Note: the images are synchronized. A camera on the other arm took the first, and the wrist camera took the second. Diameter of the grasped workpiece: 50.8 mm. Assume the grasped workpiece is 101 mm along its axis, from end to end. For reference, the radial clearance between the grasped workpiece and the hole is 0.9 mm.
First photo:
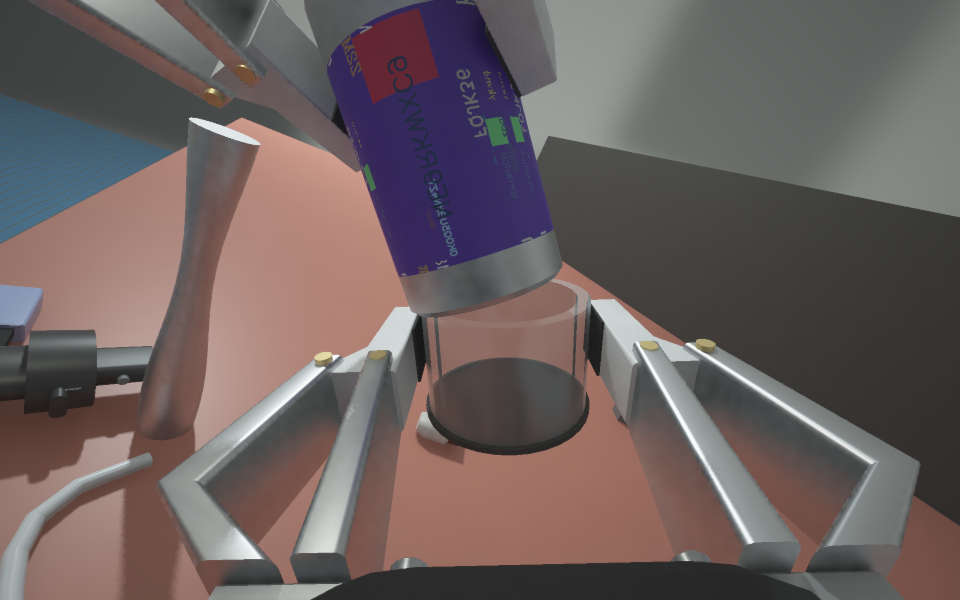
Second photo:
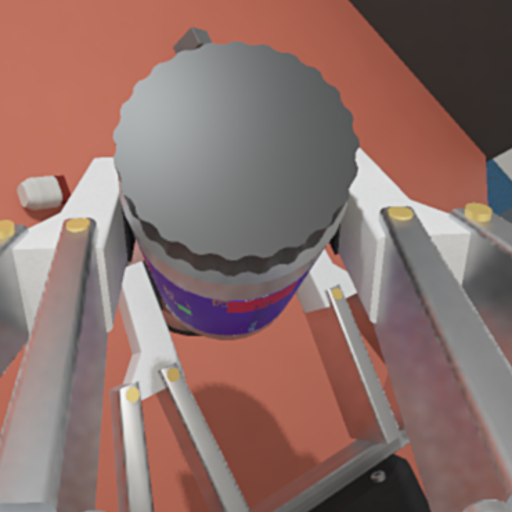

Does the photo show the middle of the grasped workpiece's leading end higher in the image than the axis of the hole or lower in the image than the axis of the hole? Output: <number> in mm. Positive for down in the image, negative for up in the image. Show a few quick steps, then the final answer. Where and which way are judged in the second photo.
Leading end at [224, 267], hole at [218, 233]
Gap along the axis ≈ 6.6 mm
Pushed straight in, it lands at [219, 272]
Its miss has a component of 38.7 px down in the image
Scale that way ≈ 2.54 px/mm
Offset = 38.7 / 2.54 = 15.2 mm
Answer: +15.2
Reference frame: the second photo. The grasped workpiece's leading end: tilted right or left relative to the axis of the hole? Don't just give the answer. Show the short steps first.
Leading end at [224, 267]
50 mm back along its center line: [228, 223]
If it were straight, that would be at [274, 222]
The difference has a component of 44.8 px left
At about 3.34 px/mm, that's 44.8 / 3.34 = 13.4 mm
Its tail end leans asin(13.4 / 50) = 16° that way, so its leading end points right
Answer: Right
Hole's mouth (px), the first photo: [504, 295]
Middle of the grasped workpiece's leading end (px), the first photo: [487, 290]
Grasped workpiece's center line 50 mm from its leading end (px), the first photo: [439, 133]
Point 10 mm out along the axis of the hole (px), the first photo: [503, 269]
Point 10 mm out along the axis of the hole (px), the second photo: [225, 225]
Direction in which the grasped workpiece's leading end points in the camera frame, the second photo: [0.03, 0.47, 0.88]
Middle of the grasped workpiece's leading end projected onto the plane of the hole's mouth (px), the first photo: [487, 309]
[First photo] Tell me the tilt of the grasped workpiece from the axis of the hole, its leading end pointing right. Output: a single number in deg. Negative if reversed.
+15
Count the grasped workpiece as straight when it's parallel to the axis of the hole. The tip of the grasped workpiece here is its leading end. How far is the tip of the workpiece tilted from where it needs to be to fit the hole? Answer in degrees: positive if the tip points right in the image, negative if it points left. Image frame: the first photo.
+15°
